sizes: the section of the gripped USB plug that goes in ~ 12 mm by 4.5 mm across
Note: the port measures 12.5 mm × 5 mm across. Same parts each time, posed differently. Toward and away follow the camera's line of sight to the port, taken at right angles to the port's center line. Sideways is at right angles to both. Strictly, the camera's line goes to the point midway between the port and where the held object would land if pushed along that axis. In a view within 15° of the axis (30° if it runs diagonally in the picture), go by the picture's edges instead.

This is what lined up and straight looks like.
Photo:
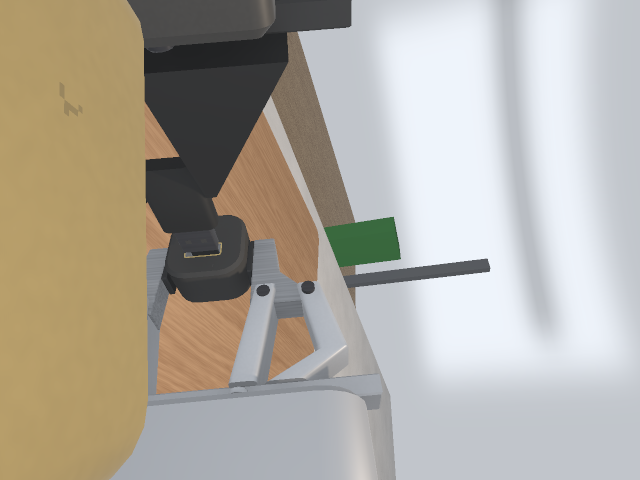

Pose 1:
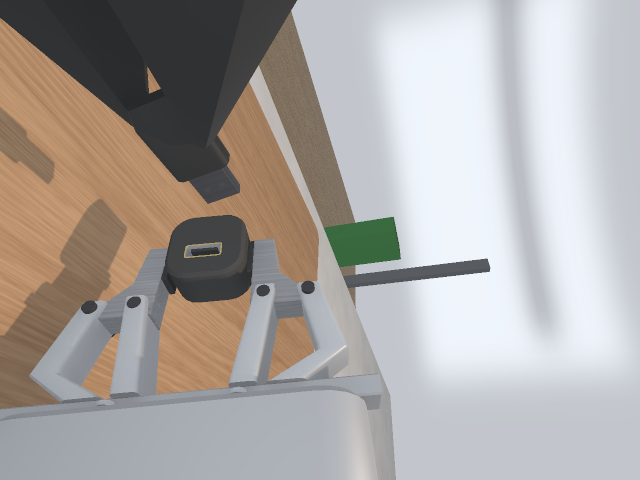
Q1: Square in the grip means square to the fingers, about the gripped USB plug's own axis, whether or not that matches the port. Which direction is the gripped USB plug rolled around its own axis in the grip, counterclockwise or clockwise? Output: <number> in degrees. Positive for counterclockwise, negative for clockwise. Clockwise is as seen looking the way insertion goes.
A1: 30
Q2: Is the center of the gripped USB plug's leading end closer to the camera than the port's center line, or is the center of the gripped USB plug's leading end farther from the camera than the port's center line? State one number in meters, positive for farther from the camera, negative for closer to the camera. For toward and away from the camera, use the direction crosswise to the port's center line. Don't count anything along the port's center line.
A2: 0.0025

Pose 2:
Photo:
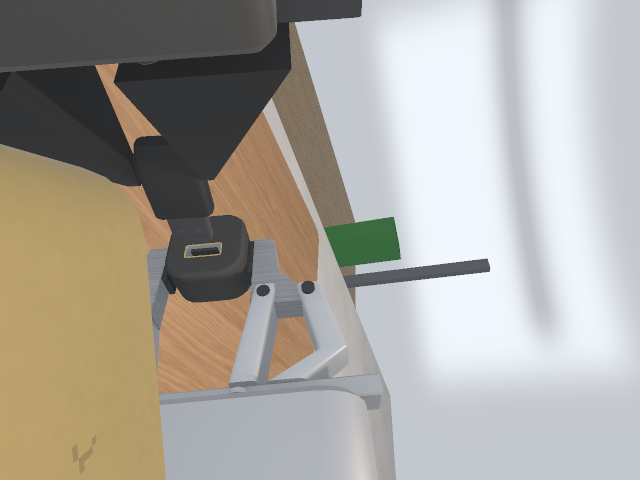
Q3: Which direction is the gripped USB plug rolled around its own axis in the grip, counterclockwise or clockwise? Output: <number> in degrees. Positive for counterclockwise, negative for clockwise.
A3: 0
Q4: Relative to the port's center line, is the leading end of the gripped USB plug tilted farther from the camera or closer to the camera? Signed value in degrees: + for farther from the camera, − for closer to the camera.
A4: -4
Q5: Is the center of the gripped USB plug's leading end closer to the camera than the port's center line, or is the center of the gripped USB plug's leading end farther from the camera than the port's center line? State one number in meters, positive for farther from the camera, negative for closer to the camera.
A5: -0.0014

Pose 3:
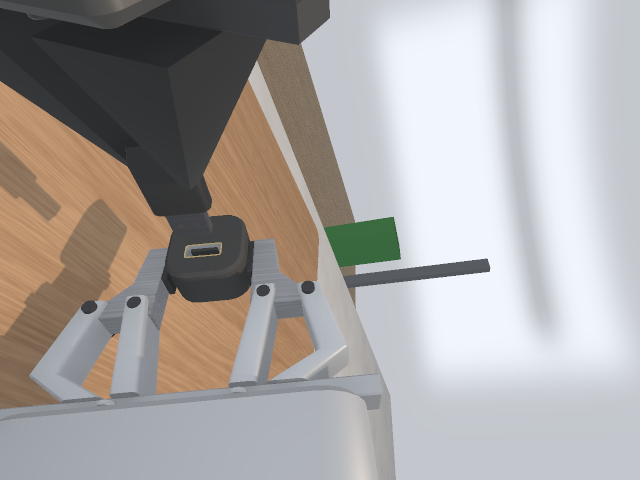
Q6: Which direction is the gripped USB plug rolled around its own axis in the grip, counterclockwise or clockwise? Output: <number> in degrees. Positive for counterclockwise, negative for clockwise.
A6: 31
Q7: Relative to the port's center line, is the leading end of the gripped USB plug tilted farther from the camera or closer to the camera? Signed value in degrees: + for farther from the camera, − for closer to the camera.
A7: 0
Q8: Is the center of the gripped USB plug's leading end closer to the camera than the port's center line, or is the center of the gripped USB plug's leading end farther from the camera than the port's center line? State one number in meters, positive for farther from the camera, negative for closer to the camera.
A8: -0.0001

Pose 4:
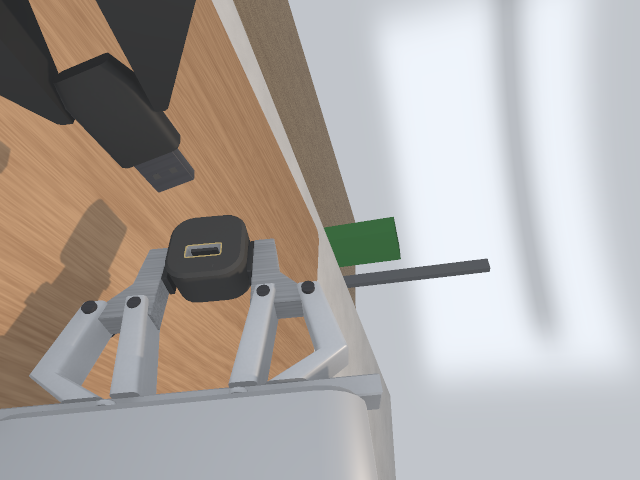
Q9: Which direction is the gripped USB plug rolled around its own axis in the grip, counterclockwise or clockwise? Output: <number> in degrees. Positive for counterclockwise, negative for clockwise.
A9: 0
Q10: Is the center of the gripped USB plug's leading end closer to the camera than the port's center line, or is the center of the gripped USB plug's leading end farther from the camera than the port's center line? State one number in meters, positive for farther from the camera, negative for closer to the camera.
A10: 0.0011

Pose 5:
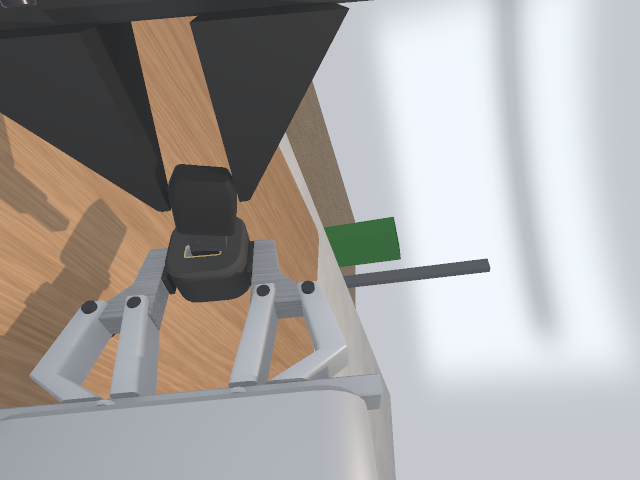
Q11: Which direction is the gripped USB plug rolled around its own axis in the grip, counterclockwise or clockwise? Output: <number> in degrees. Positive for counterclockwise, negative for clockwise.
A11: -5
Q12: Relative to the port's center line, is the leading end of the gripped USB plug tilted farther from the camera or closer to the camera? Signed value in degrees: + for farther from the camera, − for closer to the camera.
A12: 14
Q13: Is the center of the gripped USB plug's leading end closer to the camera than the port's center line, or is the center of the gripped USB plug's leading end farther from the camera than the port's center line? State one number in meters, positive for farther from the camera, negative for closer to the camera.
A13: -0.0048

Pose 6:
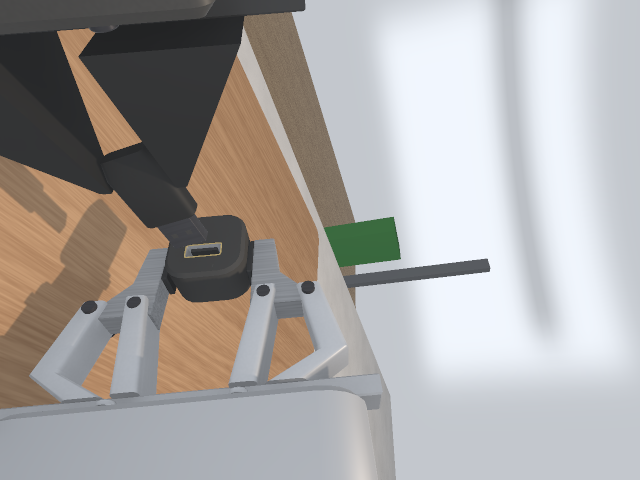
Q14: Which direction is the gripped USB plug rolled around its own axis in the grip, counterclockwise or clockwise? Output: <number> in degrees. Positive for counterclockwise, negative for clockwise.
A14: -1
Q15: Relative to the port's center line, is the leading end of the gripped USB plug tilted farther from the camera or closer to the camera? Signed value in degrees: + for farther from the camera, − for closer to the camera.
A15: -11
